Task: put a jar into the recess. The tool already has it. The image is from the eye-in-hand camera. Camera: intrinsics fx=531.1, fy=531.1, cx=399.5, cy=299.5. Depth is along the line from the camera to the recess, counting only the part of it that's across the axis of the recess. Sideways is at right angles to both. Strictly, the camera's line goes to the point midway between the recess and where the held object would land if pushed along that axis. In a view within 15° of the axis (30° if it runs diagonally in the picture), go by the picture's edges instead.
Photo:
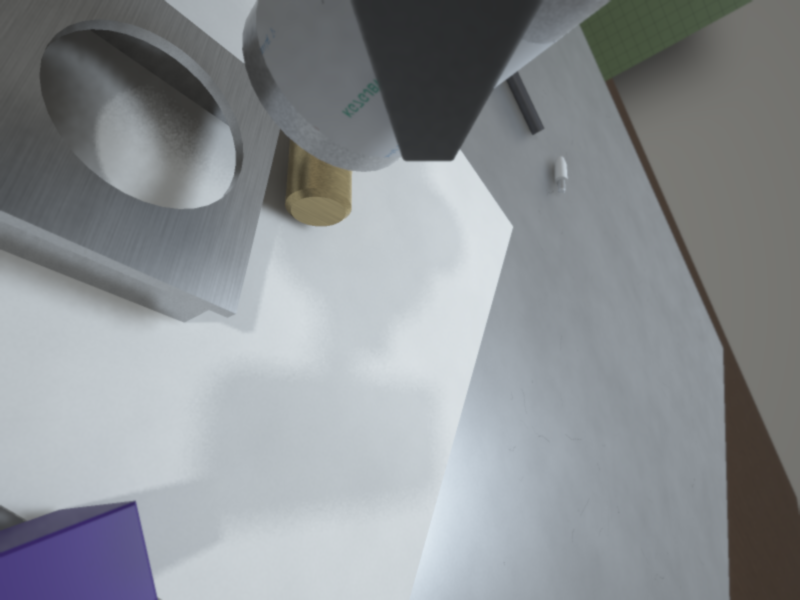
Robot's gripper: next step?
Tilt the jar's tail end 7 deg down in the image and 10 deg away from the camera, pivoting on its leading end. Move the jar 21 mm up in the image and 15 mm towards the camera. Then push it straight in.
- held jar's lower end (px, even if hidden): (333, 85)
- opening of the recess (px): (155, 115)
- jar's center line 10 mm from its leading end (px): (355, 60)
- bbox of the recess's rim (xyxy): [39, 19, 242, 208]
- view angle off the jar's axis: 47 deg
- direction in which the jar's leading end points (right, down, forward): [-0.60, 0.25, 0.76]
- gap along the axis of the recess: 37 mm
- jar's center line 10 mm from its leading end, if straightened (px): (361, 62)
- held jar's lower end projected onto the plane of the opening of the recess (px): (246, 153)
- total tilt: 12 deg
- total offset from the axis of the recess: 26 mm
